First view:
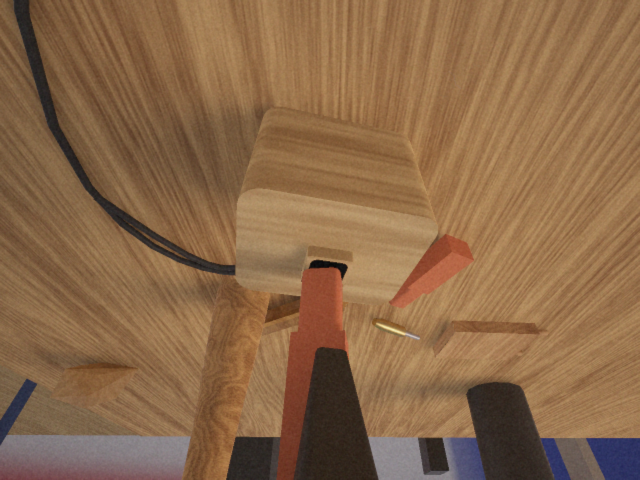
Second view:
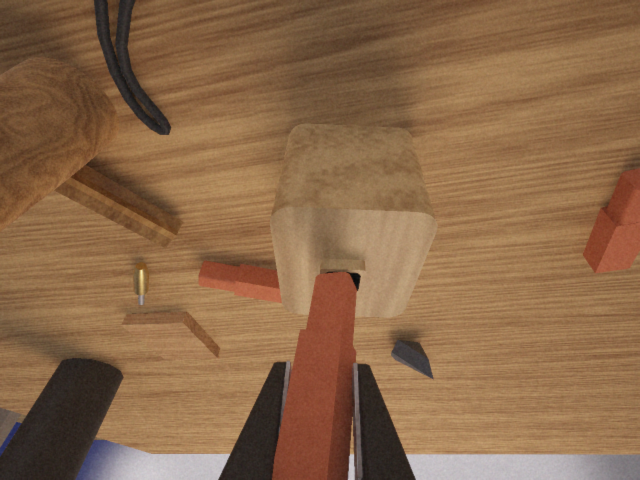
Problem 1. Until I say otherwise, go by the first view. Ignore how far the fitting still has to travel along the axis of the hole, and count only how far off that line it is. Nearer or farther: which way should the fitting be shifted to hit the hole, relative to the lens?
Nearer
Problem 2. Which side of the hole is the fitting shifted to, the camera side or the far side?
The far side, 1.6 mm.
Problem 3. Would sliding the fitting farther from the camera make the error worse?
Yes
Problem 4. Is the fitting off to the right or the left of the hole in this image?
The left
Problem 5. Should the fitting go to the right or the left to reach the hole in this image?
The right
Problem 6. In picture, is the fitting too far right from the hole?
No
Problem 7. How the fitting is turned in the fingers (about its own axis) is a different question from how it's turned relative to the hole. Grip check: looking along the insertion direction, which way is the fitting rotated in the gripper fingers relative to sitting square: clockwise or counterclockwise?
Counterclockwise
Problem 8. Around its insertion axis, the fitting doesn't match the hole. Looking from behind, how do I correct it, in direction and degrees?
Clockwise by 20°
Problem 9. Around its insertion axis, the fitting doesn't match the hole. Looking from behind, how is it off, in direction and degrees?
Counter-clockwise by 20°
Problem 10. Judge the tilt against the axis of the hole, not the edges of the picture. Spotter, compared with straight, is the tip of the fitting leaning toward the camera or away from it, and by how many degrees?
Toward the camera, 5°
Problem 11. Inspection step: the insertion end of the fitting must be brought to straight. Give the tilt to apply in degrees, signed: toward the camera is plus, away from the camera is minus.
-5°
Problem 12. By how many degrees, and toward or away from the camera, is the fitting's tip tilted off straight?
5 degrees, toward the camera.
